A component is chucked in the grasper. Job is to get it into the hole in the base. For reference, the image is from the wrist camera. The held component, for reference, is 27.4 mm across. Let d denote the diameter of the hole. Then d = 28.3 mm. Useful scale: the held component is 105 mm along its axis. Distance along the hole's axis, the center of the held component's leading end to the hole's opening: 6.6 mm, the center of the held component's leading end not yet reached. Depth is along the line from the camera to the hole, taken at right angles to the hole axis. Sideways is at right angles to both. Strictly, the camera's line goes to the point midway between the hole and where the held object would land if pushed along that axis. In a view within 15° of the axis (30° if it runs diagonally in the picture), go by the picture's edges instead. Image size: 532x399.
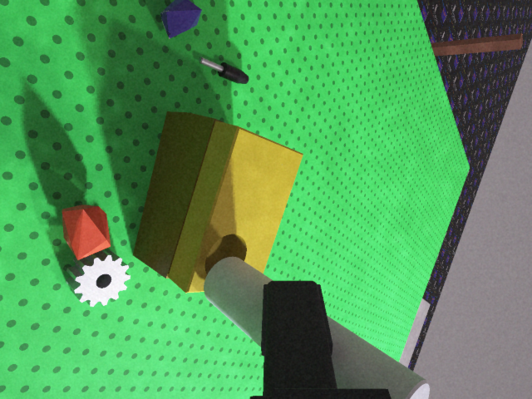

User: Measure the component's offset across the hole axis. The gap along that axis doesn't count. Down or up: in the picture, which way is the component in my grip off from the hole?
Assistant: down
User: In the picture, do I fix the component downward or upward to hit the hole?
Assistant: Fix it upward in the picture.
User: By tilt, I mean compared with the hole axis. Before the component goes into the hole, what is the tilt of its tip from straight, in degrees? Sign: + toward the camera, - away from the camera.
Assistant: -3.2°
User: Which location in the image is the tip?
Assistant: (226, 280)
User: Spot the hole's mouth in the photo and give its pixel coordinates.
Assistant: (226, 258)
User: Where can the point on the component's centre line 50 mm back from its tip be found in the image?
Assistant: (290, 329)
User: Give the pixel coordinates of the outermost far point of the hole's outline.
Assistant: (240, 268)
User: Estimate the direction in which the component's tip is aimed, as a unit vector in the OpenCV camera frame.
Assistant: [-0.66, -0.27, 0.70]
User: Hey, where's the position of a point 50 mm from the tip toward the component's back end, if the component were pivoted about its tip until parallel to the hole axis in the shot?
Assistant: (293, 330)
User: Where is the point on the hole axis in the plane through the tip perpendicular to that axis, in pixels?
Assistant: (234, 263)
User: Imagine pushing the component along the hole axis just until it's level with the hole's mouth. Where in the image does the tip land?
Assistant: (218, 275)
